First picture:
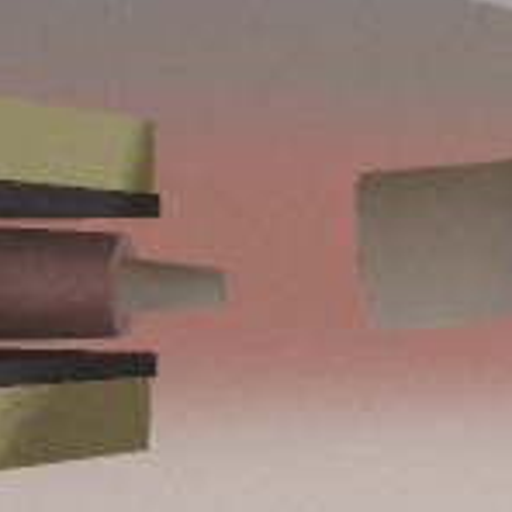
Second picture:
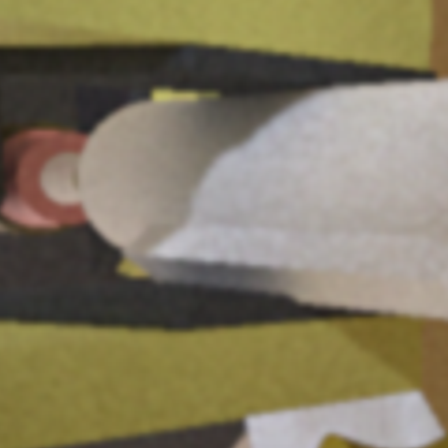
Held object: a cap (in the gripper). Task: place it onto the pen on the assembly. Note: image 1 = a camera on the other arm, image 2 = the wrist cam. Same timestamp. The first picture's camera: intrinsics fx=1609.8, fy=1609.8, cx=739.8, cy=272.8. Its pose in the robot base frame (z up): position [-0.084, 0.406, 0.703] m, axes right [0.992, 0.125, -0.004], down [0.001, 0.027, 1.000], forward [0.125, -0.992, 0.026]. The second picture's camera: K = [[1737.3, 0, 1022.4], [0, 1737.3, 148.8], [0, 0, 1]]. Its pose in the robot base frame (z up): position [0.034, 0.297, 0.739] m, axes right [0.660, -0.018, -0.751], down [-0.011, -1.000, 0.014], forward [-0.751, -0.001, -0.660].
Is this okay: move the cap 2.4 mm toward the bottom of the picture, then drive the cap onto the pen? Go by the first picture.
Not yet. Swing the cap's rear end 7 degrees toward the bottom of the picture, pivoting on its leading end. Then make that move, and slide it straight on.

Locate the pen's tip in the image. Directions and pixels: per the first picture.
[223, 287]

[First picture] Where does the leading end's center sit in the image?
[365, 253]

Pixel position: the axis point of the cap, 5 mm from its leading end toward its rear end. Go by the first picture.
[441, 245]

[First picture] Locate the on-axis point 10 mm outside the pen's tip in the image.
[378, 289]

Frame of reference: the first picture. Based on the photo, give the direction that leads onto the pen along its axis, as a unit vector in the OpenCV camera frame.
[-0.99, -0.02, -0.13]

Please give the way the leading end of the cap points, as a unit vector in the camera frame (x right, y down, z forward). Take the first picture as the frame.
[-0.99, 0.10, -0.13]

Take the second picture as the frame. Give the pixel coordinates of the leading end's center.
[159, 178]

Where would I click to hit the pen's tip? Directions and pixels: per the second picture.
[89, 178]

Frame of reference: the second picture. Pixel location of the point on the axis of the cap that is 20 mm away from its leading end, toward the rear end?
[288, 179]

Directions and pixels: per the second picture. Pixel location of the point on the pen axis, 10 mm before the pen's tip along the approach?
[124, 178]

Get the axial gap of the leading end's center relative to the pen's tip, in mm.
9.2 mm

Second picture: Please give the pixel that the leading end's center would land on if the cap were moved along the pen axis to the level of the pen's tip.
[125, 178]

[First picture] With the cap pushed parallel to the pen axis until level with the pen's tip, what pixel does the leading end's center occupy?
[223, 250]

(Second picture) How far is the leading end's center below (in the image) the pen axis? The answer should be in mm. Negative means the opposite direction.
0.0
